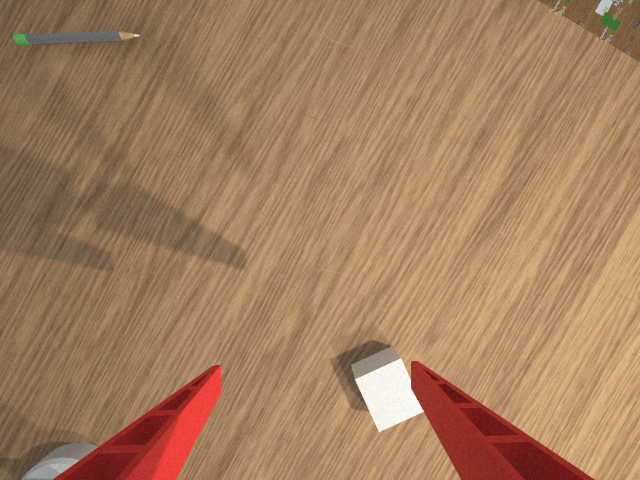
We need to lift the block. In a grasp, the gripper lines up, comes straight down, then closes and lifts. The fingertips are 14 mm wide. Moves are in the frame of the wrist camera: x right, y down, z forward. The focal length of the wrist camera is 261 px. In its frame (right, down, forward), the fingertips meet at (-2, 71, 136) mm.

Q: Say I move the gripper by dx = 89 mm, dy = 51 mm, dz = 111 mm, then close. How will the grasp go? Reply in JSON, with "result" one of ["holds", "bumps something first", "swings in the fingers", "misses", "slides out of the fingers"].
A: {"result": "bumps something first"}
